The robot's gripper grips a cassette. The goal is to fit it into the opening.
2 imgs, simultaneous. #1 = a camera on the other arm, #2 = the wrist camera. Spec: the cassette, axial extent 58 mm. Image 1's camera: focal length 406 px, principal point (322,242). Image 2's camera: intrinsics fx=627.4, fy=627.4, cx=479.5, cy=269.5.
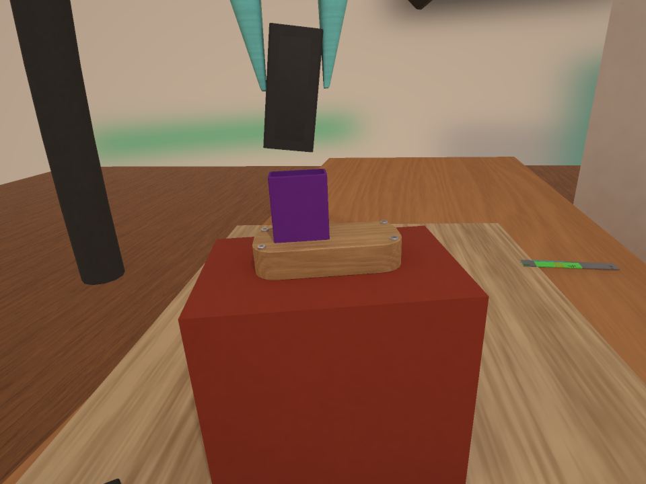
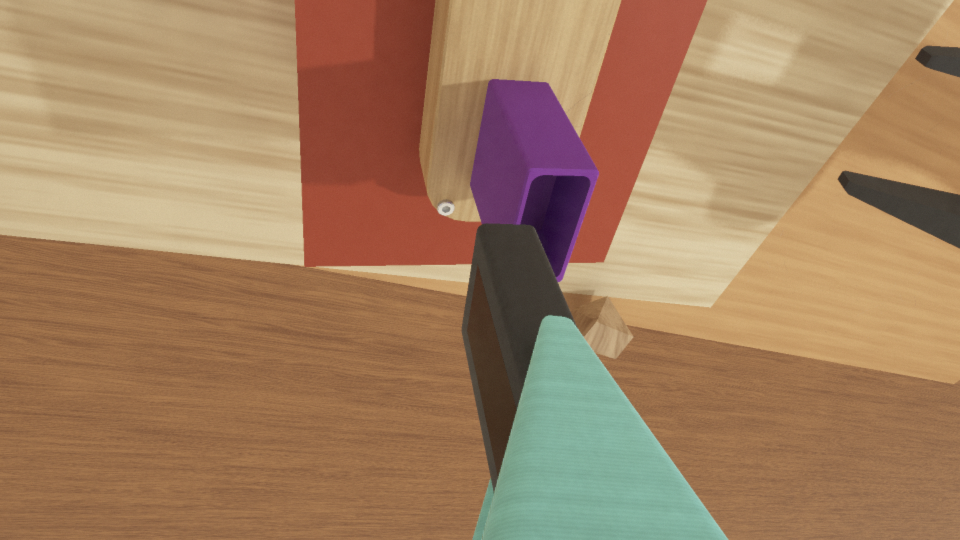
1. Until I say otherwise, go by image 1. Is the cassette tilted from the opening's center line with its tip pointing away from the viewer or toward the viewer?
Toward

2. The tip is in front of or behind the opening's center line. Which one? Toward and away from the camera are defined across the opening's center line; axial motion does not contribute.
Behind

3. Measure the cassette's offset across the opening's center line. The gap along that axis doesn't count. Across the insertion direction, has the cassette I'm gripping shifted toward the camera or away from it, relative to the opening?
It has shifted away from the camera.

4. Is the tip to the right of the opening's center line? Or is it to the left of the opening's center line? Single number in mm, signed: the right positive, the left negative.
-4

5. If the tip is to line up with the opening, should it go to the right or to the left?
Right

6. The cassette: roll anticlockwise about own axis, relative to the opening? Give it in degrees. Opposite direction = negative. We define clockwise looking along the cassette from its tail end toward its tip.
0.0

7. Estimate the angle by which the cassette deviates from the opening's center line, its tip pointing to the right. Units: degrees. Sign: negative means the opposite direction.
-8.2
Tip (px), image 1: (288,149)
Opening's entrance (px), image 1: (297,172)
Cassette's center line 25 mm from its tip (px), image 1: (291,99)
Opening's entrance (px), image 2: (546,231)
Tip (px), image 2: (496,282)
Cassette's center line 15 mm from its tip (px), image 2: (511,334)
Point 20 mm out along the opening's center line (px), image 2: (576,303)
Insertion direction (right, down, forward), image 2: [-0.19, -0.68, 0.70]
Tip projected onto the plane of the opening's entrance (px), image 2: (485,246)
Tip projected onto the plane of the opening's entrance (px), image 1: (289,168)
